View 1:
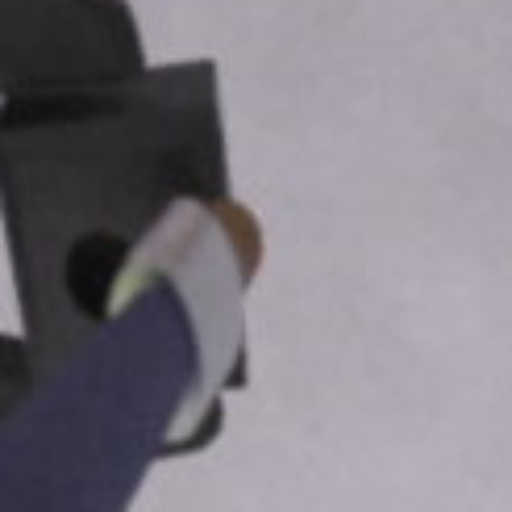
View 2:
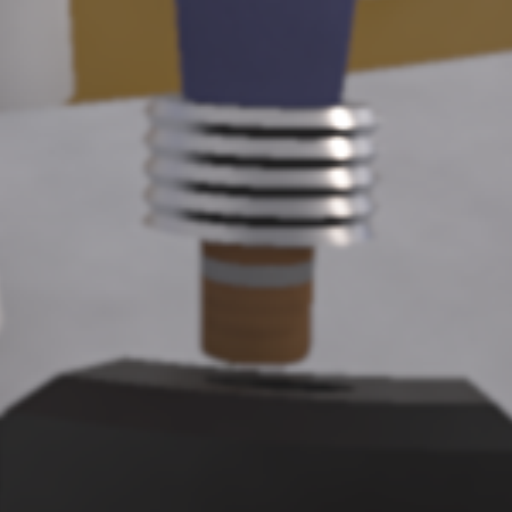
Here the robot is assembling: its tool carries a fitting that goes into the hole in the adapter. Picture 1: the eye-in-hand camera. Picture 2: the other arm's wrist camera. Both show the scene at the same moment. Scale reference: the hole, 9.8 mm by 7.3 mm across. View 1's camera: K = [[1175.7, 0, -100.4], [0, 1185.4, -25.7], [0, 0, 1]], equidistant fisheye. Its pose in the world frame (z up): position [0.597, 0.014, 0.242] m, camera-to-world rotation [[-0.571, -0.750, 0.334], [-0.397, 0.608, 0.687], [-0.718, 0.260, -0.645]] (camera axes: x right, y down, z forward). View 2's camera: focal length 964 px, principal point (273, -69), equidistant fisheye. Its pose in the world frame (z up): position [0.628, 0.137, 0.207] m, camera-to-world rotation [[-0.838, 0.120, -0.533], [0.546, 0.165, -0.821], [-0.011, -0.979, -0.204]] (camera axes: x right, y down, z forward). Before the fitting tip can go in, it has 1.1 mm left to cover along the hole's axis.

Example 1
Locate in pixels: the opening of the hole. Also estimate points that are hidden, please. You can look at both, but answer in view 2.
(279, 384)
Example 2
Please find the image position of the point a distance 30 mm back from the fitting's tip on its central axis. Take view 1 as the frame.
(100, 432)
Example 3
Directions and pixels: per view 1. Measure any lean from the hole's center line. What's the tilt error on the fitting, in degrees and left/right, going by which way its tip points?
18° right
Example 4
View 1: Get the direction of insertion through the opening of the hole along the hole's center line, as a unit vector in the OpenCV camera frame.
[0.24, -0.23, 0.94]
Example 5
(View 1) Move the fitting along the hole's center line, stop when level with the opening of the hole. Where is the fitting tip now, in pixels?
(232, 234)
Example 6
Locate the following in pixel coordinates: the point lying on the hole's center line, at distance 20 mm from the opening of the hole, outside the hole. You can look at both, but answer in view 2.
(297, 81)
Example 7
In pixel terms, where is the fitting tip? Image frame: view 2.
(254, 352)
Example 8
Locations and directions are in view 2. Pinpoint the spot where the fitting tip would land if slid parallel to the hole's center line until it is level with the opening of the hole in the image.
(253, 366)
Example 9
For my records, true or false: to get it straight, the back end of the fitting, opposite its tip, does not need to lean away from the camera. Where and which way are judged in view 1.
True
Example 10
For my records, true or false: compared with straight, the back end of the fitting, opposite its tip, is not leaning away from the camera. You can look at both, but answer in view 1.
False
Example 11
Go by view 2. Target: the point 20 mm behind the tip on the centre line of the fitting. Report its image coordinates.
(261, 96)
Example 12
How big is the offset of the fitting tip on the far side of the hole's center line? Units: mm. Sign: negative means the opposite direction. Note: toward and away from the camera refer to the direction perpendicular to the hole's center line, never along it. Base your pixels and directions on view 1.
-5
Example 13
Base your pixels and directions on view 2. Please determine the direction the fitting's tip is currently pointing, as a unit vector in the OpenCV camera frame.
[-0.03, 1.00, -0.04]
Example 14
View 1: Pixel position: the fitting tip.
(232, 240)
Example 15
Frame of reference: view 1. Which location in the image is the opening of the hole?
(103, 278)
